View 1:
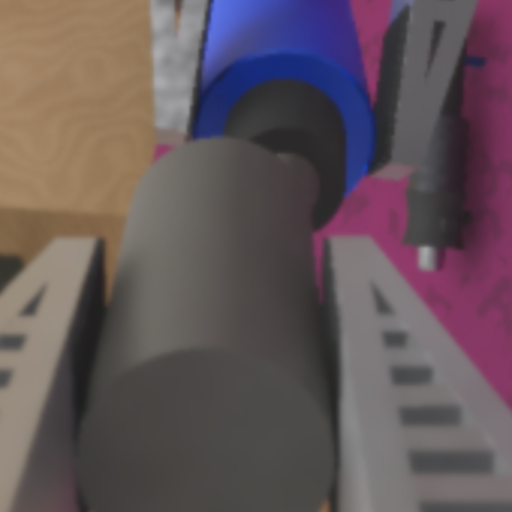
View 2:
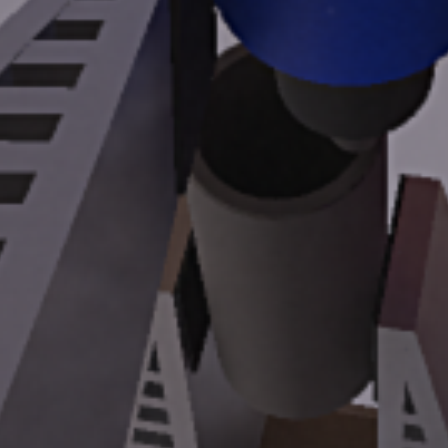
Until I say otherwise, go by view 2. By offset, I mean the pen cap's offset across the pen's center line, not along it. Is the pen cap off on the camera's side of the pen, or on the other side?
the other side
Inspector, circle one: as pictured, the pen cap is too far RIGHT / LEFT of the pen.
Left
